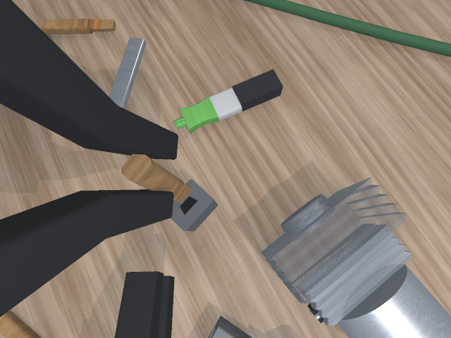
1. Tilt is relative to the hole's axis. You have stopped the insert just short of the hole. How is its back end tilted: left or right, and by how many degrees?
Left, 2.6°

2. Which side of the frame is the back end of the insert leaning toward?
Left

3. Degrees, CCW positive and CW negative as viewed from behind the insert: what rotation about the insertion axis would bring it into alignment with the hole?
-6.9°

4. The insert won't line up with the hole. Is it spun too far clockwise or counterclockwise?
It's spun 6.9° too far counterclockwise.

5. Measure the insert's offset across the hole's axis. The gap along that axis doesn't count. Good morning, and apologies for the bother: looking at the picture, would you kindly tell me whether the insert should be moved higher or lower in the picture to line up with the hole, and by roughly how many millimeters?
Lower, by 4.4 mm

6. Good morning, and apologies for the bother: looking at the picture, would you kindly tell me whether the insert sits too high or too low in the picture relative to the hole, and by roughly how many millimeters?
Too high, by 4.4 mm
